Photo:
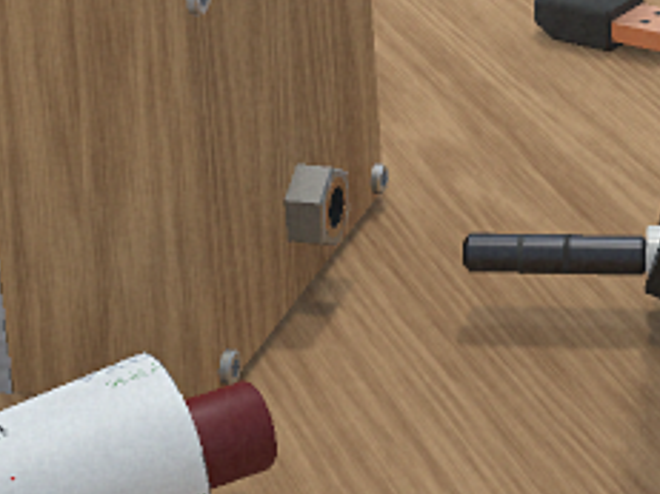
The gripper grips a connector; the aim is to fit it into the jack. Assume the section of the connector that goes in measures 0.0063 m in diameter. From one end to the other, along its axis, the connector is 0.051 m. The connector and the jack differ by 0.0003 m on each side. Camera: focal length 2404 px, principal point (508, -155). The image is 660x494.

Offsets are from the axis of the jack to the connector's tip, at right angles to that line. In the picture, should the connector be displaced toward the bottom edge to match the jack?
No
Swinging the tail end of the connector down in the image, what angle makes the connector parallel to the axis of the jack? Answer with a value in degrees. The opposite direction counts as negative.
4.7
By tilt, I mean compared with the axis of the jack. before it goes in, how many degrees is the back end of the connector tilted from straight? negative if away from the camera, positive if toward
-8.8°
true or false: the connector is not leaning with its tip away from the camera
true
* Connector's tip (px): (464, 252)
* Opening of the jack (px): (336, 207)
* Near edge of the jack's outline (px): (329, 206)
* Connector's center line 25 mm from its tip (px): (617, 255)
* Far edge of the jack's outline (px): (343, 208)
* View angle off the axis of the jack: 69.9°
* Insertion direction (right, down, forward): [-0.96, -0.05, 0.29]
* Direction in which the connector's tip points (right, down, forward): [-0.99, 0.00, 0.12]
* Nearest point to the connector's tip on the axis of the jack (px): (463, 219)
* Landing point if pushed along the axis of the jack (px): (337, 239)
